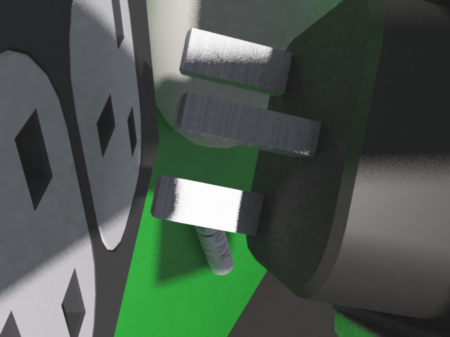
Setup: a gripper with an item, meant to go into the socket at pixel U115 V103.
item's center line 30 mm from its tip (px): (382, 163)
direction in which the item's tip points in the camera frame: [-0.97, -0.20, -0.17]
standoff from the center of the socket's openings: 11.7 mm
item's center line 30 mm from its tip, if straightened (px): (402, 117)
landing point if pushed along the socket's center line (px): (83, 117)
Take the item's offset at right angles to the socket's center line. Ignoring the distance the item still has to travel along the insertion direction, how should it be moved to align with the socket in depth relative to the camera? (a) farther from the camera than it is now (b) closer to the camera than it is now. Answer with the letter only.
a
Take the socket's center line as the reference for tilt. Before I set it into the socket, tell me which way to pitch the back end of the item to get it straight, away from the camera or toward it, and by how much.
Toward the camera by 9°
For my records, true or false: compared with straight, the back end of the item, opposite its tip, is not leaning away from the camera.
False
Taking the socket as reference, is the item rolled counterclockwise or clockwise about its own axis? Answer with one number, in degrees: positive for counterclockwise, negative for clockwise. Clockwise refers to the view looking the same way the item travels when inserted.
-34
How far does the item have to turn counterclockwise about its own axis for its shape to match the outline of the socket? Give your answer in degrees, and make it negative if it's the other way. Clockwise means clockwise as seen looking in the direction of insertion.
34
